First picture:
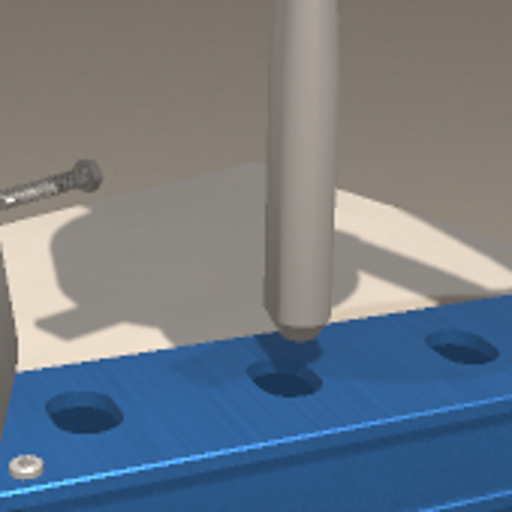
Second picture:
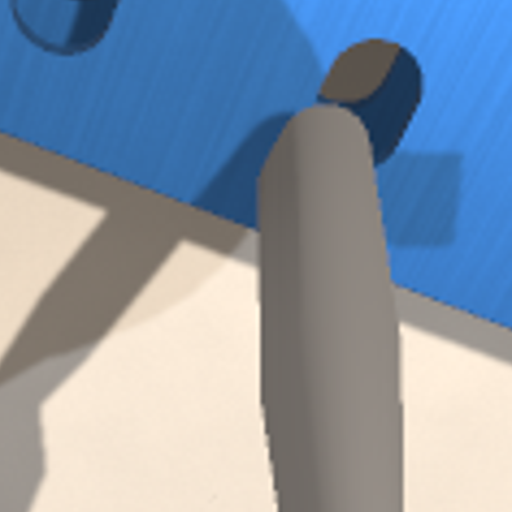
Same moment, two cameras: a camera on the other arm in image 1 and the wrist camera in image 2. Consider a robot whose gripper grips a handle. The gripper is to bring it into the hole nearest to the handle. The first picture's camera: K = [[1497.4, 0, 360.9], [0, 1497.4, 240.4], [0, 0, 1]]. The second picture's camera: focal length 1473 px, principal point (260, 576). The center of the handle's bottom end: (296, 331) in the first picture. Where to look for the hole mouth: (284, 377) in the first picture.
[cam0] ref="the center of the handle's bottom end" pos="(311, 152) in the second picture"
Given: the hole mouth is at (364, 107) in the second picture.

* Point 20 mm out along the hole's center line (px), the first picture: (287, 271)
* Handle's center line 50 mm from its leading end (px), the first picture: (304, 59)
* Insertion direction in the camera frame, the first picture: [-0.04, 0.94, 0.34]
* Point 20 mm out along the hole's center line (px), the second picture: (376, 178)
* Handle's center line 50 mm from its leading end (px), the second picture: (330, 380)
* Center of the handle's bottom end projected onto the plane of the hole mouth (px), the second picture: (310, 132)
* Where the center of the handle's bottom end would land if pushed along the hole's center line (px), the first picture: (295, 361)

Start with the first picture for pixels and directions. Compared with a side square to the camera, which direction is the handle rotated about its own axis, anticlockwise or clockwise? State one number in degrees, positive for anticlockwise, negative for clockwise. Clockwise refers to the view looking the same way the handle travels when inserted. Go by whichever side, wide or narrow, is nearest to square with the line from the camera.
21

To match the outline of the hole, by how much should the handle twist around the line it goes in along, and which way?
Anticlockwise, 5°.

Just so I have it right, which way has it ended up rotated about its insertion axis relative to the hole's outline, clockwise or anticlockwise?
Clockwise

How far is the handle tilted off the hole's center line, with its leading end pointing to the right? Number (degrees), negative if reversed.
0

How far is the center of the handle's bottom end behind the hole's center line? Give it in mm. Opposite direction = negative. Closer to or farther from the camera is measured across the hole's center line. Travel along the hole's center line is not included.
7

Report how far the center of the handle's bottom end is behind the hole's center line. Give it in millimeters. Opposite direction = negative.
7
